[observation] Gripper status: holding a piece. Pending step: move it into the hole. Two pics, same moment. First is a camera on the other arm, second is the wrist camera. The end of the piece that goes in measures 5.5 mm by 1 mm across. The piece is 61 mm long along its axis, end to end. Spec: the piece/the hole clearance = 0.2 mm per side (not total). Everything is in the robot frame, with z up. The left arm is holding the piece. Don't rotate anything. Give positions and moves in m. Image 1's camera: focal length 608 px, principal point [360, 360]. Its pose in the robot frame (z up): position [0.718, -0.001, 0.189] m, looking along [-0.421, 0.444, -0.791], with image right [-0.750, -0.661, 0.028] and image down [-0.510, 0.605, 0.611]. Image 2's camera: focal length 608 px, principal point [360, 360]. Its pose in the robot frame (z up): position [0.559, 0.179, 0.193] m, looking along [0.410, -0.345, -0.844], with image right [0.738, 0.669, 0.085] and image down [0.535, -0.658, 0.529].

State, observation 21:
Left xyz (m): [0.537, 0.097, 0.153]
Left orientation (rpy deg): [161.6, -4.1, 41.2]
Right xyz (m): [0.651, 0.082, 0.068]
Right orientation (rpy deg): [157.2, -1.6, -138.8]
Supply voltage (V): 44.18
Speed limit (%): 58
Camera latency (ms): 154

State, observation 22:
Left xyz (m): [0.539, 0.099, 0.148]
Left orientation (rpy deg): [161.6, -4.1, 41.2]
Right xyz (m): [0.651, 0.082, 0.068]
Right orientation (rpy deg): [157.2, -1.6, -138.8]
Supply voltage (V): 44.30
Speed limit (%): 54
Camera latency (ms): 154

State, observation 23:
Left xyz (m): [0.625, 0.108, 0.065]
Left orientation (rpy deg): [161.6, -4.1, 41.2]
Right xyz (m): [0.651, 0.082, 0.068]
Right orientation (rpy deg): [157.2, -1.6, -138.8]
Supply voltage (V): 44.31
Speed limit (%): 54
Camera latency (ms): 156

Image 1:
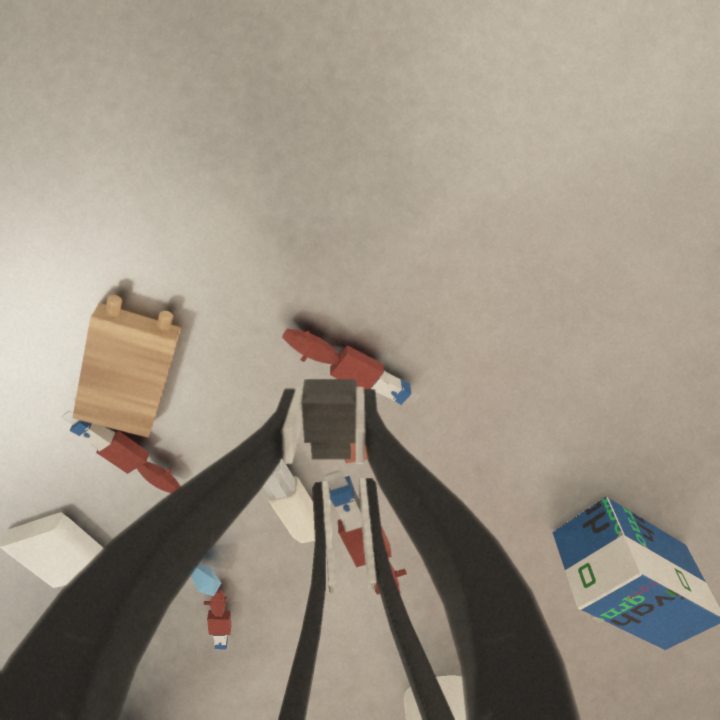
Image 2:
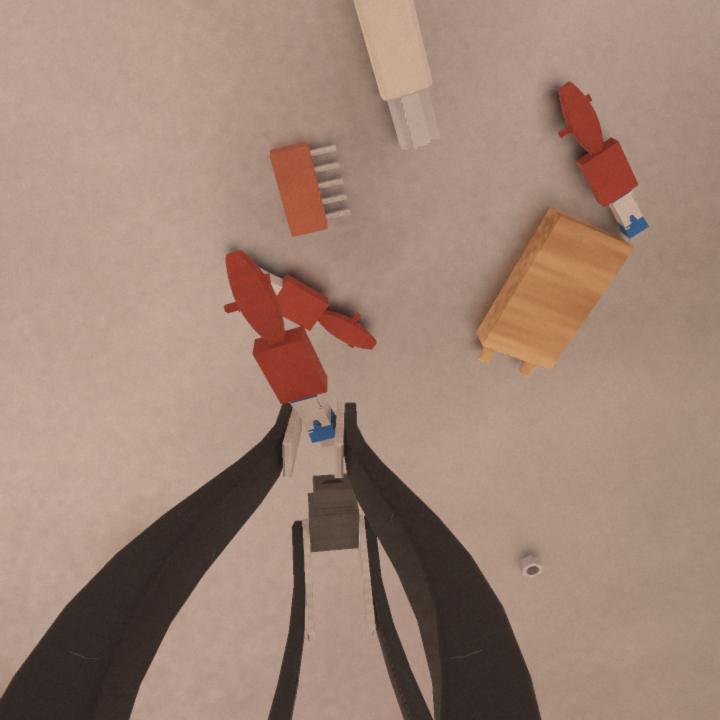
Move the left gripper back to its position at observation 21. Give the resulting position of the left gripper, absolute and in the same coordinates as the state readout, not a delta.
[0.537, 0.097, 0.153]

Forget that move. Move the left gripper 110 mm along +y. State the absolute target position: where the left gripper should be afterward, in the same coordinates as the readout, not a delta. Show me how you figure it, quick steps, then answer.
Now at [0.625, 0.108, 0.065]
Move by [0.000, 0.110, 0.000]
x: 0.625 + 0.000 = 0.625
y: 0.108 + 0.110 = 0.218
z: 0.065 + 0.000 = 0.065
So: [0.625, 0.218, 0.065]

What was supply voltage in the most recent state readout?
44.31 V
